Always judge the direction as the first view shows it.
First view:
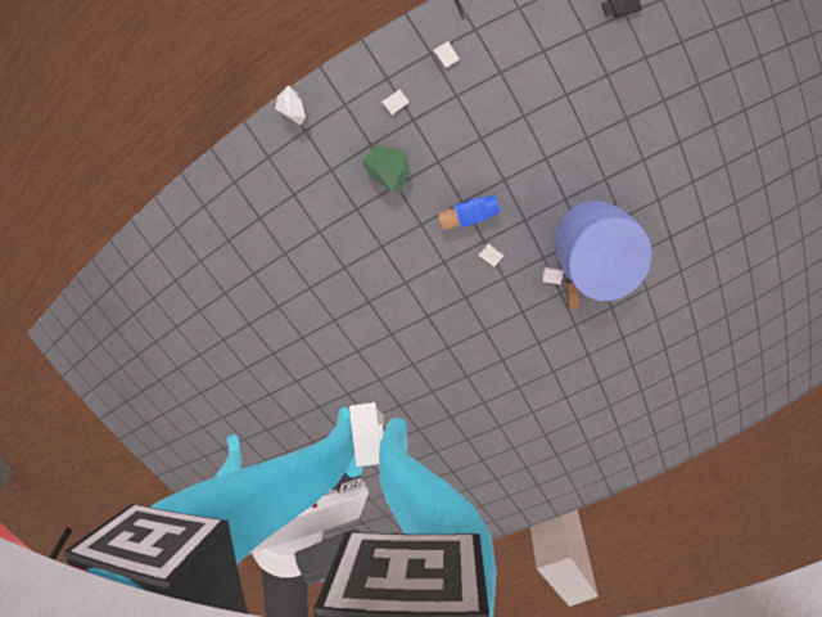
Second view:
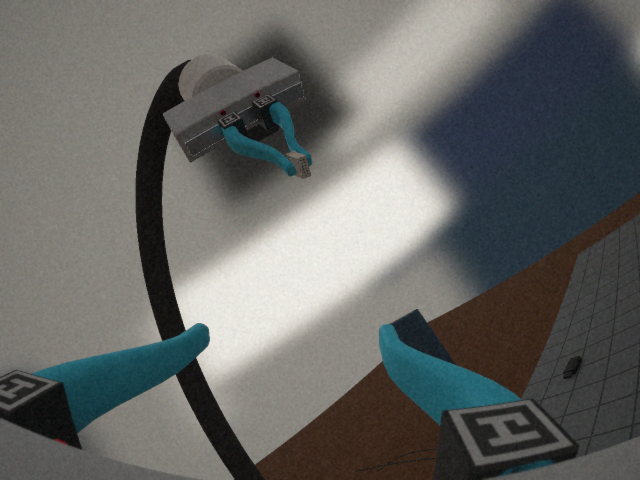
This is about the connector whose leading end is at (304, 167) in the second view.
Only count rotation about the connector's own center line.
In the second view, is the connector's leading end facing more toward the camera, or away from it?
toward
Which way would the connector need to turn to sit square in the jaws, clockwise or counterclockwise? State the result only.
clockwise
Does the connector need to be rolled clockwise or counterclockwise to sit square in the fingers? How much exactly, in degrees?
8° clockwise
